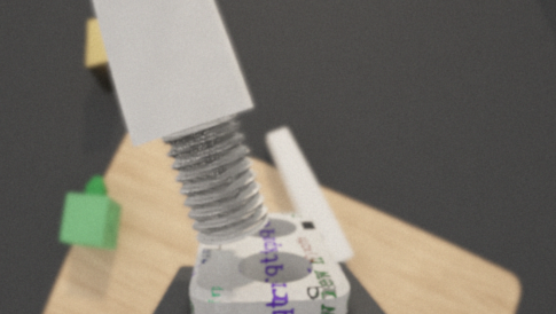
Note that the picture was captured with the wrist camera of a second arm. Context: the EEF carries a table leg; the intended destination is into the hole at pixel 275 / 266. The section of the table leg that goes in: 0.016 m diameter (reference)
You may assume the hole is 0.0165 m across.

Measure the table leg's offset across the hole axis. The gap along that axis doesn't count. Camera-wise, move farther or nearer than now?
Farther
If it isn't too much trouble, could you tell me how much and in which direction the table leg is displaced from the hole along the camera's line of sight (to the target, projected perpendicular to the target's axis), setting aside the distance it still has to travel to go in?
2.5 mm toward the camera
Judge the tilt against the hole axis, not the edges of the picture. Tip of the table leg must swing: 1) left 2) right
1
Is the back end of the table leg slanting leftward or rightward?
It slants leftward.
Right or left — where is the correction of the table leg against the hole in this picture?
Right
